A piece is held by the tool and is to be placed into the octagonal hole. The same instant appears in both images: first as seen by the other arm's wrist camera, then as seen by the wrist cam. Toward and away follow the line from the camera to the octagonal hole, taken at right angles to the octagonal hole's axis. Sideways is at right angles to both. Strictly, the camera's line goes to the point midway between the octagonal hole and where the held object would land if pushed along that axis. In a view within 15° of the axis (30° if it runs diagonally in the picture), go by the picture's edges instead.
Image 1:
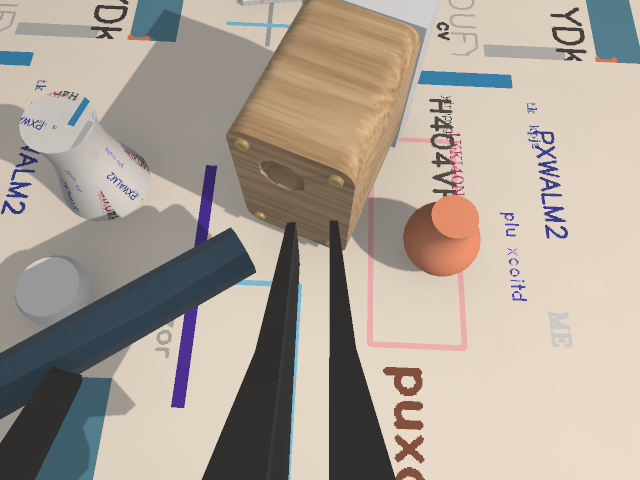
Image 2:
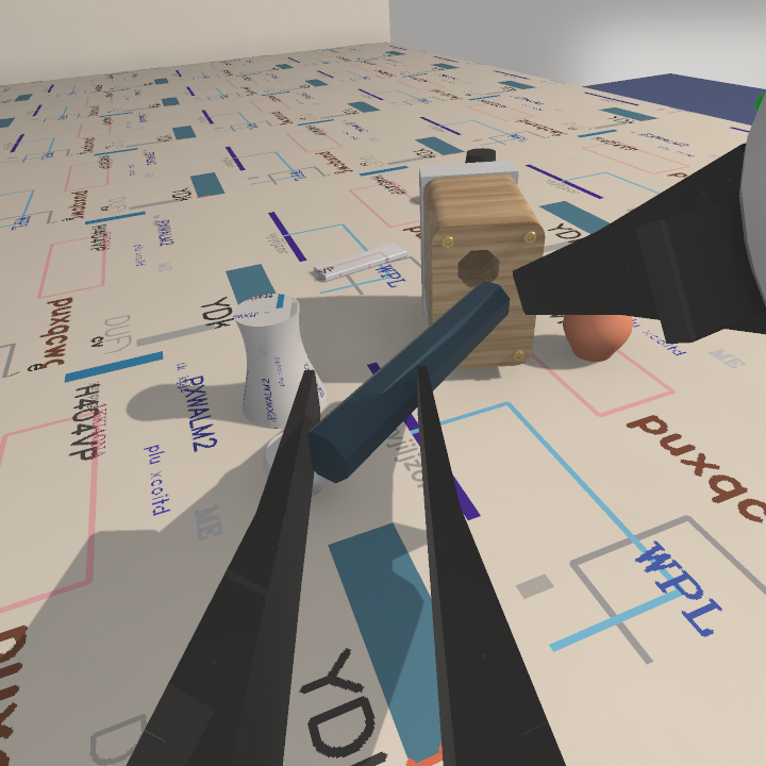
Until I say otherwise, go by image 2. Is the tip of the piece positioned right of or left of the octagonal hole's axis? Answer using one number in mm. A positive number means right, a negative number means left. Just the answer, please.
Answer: +0.5
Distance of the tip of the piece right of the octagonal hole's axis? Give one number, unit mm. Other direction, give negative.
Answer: +0.5
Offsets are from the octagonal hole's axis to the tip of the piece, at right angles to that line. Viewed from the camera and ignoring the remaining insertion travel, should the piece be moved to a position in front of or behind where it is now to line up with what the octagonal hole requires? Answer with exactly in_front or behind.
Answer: behind
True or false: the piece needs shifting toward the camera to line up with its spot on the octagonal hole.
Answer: False
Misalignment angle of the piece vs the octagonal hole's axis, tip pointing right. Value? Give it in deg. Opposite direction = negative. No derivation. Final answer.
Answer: +32
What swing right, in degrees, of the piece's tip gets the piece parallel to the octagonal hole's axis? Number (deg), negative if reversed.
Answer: -32
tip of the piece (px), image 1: (243, 249)
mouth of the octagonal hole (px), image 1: (281, 176)
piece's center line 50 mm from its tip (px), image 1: (74, 344)
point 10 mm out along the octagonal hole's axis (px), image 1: (267, 204)
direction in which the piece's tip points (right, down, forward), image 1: [0.84, -0.49, 0.23]
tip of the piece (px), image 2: (490, 301)
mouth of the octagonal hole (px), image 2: (478, 269)
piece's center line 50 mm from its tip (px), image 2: (408, 378)
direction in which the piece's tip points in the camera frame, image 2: [0.56, -0.51, 0.65]
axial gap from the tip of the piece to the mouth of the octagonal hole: 25.9 mm
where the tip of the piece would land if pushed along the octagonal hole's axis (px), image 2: (479, 267)
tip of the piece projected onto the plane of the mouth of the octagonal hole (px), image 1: (282, 175)
